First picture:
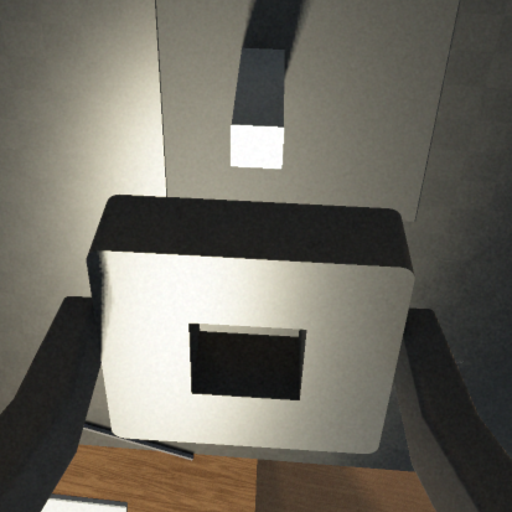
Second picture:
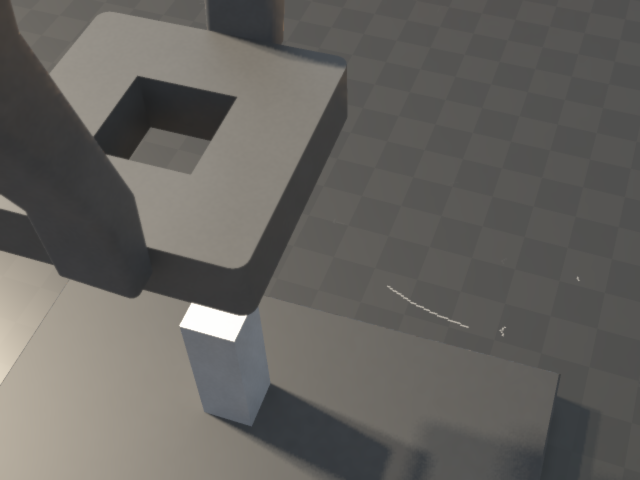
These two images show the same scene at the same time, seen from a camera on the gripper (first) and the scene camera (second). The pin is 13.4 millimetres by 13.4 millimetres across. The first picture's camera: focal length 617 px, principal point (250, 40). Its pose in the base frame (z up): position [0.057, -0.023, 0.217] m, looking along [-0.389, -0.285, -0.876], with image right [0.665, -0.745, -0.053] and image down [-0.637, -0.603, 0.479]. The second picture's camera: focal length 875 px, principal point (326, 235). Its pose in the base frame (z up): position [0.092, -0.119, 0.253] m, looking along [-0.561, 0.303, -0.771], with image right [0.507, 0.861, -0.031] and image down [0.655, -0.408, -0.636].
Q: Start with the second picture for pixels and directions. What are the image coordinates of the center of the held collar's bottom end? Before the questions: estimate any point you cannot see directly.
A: (174, 174)

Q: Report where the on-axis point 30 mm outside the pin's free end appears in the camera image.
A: (199, 225)

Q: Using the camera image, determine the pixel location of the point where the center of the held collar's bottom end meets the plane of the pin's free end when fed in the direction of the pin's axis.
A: (207, 309)

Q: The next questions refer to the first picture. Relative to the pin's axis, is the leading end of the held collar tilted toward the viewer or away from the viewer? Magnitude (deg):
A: 0.0°

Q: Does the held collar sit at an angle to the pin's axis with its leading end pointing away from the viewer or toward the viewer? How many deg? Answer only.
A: 0.0°

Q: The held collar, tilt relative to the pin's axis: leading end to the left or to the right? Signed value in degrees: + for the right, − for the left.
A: -0.1

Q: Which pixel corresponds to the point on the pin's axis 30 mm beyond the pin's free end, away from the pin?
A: (250, 234)

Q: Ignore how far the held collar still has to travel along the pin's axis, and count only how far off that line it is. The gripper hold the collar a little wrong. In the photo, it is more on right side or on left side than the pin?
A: Right side

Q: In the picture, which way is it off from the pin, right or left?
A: right

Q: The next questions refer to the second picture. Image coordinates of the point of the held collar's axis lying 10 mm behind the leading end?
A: (165, 135)

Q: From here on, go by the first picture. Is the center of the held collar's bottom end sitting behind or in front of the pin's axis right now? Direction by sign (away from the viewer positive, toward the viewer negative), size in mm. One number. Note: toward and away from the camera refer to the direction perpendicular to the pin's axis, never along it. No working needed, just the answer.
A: 2.5

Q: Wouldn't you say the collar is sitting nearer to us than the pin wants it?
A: No

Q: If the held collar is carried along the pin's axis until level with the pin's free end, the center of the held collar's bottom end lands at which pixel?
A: (259, 155)

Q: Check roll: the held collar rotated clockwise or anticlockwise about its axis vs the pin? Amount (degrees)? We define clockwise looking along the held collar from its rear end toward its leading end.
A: 0.0°

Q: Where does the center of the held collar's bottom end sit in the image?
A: (250, 300)

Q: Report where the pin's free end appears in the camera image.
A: (256, 147)

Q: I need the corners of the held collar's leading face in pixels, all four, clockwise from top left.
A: (105, 192), (403, 207), (369, 389), (127, 374)

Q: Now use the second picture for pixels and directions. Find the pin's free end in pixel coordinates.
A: (218, 310)

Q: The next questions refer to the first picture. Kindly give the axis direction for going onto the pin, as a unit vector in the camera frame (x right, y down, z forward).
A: [0.05, -0.48, 0.88]

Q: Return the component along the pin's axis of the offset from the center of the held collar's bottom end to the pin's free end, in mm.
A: 44.8

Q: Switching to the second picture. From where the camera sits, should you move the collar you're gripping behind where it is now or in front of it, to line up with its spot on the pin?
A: In front

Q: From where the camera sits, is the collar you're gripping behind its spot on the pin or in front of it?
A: Behind
